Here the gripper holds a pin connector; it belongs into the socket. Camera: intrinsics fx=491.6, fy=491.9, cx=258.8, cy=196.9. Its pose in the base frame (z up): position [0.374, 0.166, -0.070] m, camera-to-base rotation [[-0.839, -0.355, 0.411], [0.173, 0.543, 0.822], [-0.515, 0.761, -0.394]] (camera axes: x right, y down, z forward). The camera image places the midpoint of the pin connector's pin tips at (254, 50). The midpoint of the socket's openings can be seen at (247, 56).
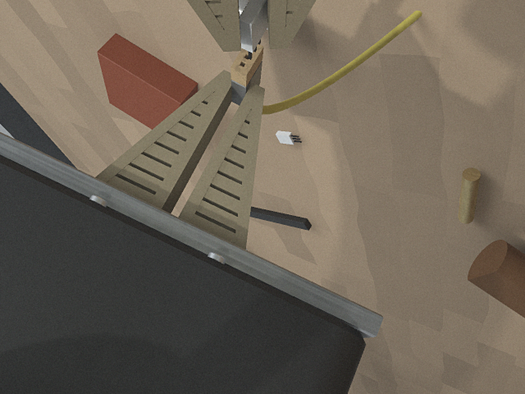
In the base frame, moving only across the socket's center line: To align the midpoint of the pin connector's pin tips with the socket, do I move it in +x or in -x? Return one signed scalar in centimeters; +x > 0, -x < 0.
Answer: +0.2
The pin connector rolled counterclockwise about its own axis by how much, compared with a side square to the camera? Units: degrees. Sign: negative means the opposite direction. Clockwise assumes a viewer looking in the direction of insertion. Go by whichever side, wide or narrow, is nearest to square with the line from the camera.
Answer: -29
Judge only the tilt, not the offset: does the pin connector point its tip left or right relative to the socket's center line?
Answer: Right
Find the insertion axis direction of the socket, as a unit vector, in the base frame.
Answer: [0.36, 0.91, -0.19]
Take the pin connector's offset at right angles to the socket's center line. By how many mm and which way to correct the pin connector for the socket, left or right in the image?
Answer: 2 mm left
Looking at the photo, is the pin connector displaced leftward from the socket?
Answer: No
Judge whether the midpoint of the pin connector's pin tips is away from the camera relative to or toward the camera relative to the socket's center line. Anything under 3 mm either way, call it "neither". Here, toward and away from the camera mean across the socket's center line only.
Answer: neither
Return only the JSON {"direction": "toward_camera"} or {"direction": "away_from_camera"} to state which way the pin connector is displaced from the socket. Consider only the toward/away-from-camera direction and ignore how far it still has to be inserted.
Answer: {"direction": "toward_camera"}
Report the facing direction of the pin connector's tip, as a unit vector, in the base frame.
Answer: [0.30, 0.93, -0.19]
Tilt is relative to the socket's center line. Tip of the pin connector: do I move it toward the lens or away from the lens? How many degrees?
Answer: Away from the lens, 2°
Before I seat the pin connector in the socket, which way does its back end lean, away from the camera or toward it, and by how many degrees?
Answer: Away from the camera, by 2 degrees.
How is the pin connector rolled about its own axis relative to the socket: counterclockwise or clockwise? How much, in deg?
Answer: Counterclockwise, 1 degree
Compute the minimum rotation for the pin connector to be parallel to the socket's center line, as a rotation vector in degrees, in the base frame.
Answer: [0, -1, -3]
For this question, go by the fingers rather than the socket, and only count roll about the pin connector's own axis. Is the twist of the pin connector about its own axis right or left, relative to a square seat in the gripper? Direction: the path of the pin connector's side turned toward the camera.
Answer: Left
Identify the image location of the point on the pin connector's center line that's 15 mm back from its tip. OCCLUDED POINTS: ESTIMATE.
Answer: (253, 16)
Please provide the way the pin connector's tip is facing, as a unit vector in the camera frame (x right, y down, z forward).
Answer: [0.01, 0.25, 0.97]
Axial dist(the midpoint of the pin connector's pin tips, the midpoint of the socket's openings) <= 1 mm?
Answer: No
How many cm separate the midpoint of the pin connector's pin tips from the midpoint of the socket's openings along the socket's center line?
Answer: 0.5 cm
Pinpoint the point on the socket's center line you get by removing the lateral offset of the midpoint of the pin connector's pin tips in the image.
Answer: (247, 47)
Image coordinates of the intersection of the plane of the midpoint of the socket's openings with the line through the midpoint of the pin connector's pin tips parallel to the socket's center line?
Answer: (254, 59)
